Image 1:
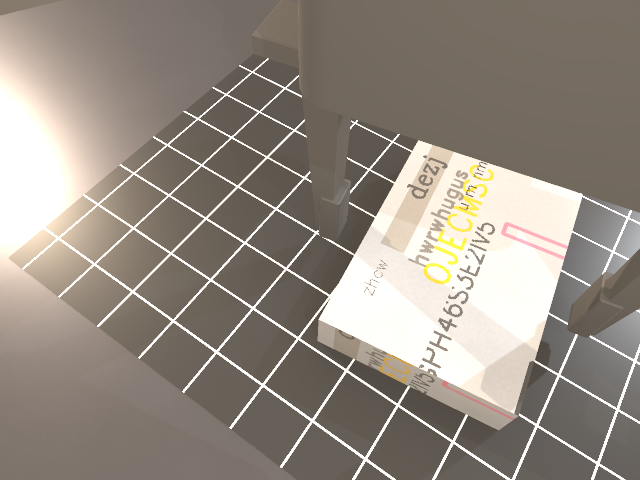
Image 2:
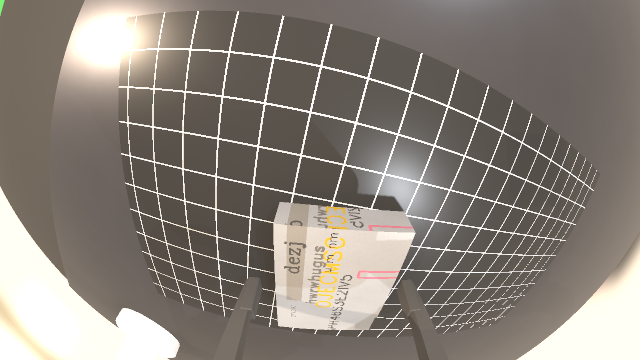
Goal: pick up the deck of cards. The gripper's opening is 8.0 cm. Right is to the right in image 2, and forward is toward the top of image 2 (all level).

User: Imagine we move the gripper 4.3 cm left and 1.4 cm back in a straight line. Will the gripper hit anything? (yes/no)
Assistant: yes
